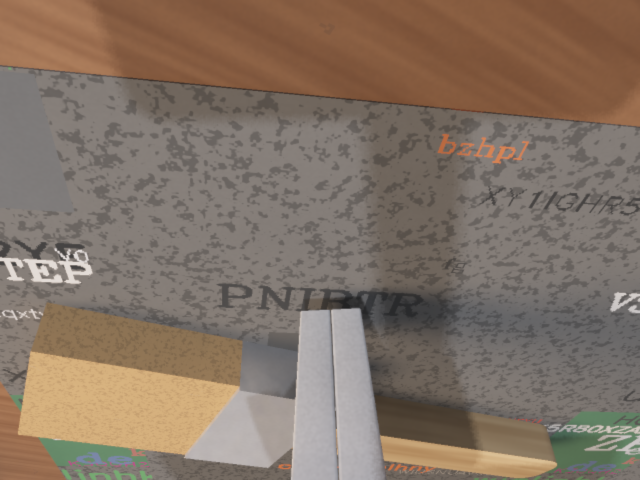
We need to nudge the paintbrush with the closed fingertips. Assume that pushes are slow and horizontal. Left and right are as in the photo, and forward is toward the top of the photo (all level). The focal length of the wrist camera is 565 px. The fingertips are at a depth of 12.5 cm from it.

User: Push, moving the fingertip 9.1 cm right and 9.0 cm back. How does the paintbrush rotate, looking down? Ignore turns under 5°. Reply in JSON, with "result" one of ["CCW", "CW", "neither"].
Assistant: {"result": "neither"}
